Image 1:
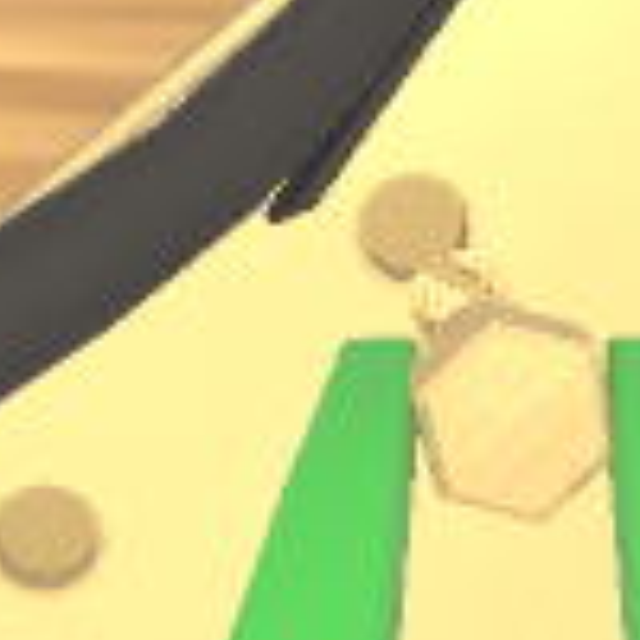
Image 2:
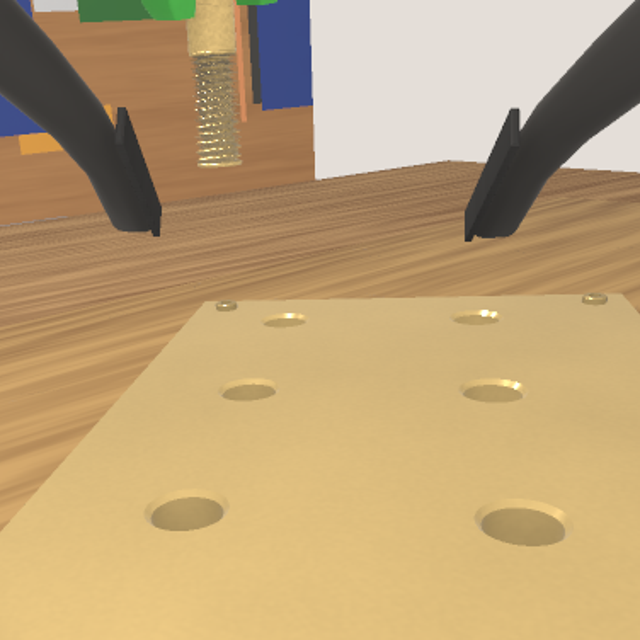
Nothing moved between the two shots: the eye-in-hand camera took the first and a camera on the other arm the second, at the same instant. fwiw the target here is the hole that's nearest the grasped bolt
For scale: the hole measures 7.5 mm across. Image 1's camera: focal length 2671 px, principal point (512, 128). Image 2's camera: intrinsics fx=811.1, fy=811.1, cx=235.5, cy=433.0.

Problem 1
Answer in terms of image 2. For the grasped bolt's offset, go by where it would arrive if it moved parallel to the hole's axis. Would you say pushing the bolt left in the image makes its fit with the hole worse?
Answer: Yes

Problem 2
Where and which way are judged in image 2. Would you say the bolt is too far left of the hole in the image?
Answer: Yes

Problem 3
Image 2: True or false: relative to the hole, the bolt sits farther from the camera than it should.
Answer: True

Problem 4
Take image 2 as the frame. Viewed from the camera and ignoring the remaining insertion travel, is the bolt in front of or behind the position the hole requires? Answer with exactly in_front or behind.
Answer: behind

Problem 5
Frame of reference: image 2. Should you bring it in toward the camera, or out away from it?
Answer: In toward the camera
